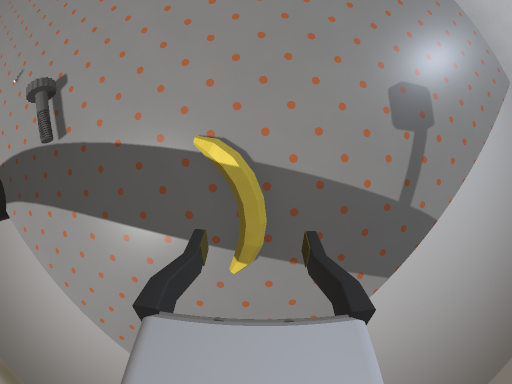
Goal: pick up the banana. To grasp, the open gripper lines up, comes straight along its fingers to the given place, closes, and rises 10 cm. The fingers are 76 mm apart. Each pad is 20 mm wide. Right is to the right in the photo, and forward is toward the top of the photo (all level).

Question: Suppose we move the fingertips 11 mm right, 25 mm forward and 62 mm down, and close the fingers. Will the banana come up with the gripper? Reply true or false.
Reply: true

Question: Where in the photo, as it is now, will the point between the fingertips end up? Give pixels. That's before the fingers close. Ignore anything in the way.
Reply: [265, 197]

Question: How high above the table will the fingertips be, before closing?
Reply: 9 mm

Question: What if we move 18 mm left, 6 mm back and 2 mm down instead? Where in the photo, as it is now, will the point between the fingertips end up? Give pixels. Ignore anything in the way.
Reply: [232, 246]

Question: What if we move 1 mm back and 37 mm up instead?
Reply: [254, 261]
